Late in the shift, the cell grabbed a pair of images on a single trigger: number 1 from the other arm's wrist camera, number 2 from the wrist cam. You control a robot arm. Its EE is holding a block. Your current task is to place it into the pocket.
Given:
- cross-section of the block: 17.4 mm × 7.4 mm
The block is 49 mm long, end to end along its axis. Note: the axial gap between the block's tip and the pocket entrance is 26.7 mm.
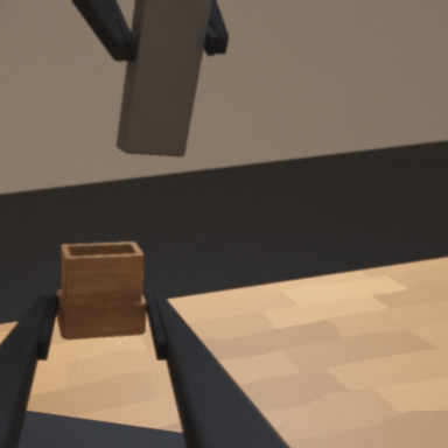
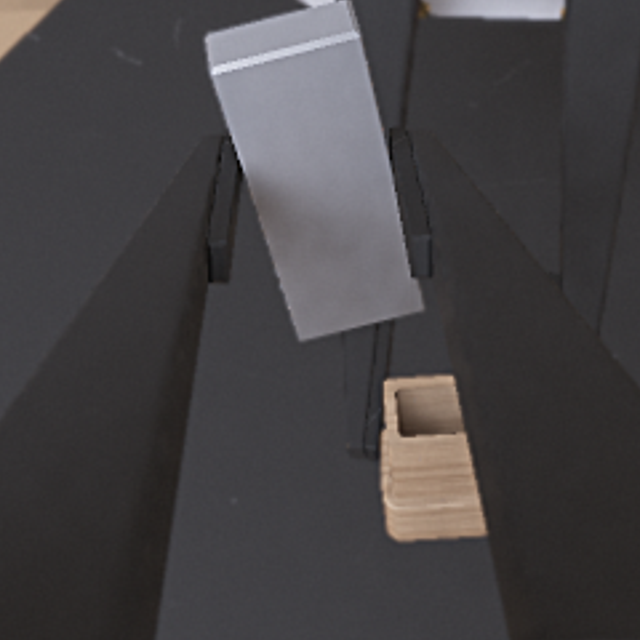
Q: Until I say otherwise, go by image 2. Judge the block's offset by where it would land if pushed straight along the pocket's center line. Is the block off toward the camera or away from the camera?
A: toward the camera
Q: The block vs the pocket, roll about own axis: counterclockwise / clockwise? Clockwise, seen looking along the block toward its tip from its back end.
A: Counterclockwise
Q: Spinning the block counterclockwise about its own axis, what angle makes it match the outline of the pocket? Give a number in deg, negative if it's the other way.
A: -7.7
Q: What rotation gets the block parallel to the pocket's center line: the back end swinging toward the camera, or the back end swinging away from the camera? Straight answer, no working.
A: Toward
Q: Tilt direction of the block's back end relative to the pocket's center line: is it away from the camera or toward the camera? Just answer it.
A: Away
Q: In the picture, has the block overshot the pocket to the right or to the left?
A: It has overshot to the left.
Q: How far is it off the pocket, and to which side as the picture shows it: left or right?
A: 13 mm to the left
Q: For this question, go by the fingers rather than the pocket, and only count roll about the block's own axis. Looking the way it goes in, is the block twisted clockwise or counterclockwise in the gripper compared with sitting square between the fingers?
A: It's twisted counterclockwise in the gripper.
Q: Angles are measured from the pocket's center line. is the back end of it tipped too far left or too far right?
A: left
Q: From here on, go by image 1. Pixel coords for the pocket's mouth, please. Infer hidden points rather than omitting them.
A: (101, 249)
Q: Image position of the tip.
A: (150, 152)
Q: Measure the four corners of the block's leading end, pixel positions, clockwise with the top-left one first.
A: (117, 148), (173, 151), (182, 157), (125, 153)
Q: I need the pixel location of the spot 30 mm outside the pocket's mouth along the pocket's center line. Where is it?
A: (103, 141)
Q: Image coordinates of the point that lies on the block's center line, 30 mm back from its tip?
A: (168, 32)
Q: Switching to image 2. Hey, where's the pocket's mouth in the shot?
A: (458, 408)
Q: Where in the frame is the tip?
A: (358, 307)
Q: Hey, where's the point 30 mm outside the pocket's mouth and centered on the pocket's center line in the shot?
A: (452, 280)
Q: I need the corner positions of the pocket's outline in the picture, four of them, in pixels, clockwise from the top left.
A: (394, 388), (517, 380), (525, 429), (398, 437)
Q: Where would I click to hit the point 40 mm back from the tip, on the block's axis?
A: (296, 89)
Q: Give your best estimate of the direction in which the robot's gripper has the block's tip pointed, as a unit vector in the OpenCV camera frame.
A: [0.22, 0.76, 0.61]
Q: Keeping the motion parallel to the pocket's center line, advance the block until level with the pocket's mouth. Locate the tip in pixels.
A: (372, 419)
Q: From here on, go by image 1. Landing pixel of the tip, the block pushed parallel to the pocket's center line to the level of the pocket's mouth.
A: (145, 247)
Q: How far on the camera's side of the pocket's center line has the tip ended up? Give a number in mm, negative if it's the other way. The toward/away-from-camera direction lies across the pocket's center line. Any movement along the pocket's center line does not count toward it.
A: -4
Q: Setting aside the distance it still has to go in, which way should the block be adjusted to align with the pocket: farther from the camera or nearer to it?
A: Nearer
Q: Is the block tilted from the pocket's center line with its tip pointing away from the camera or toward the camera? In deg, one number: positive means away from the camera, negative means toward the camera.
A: 0.9
